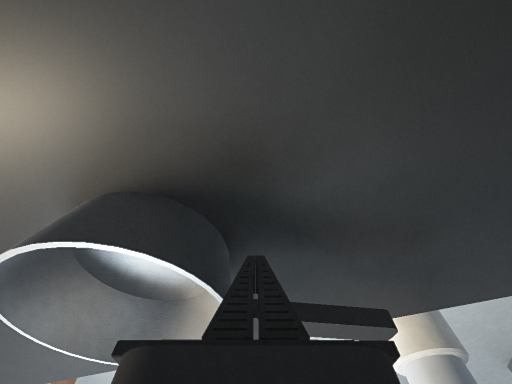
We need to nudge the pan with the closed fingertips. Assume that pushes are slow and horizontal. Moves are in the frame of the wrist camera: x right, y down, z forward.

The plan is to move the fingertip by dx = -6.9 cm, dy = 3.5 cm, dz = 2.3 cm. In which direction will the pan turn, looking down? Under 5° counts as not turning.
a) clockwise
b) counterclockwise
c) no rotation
c
